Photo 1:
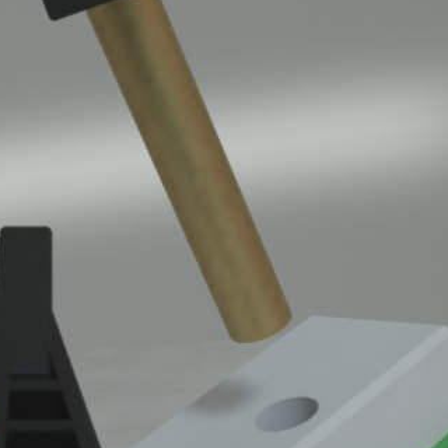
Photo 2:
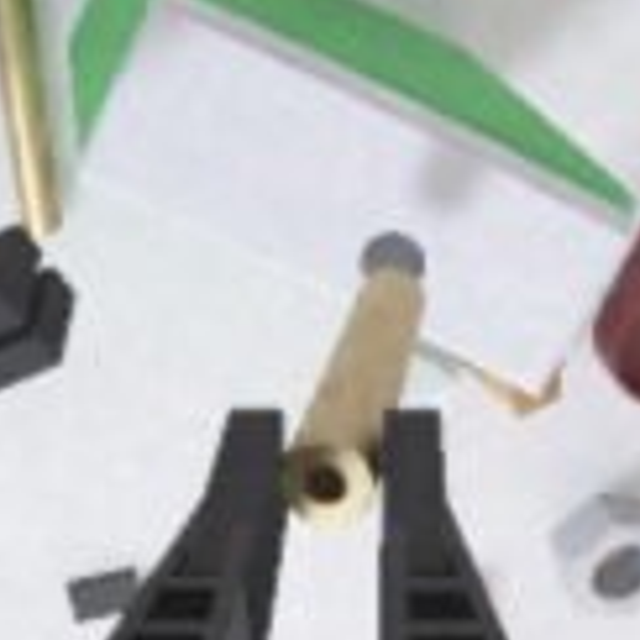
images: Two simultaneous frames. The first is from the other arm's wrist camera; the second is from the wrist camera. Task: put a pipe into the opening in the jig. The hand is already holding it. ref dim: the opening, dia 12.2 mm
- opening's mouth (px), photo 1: x=286, y=414
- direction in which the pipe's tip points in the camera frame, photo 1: [0.42, 0.83, 0.36]
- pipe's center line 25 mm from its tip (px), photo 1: x=208, y=203
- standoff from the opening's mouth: 18 mm
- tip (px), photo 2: x=392, y=300
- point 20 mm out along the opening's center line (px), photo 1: x=251, y=317
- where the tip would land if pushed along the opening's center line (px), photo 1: x=292, y=413

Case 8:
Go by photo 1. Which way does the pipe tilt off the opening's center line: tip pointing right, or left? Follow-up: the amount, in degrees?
right, 3.4 deg

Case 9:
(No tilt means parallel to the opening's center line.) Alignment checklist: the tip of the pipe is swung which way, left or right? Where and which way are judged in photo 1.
right
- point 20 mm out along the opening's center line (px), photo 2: x=392, y=297
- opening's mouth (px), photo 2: x=392, y=263
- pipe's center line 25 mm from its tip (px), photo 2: x=375, y=348

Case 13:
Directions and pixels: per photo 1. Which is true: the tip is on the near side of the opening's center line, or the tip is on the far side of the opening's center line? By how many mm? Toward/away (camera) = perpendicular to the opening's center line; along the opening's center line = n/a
0 mm
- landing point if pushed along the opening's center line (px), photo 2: x=392, y=269

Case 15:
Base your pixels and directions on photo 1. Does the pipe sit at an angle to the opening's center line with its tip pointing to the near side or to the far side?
far side
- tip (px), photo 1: x=260, y=324
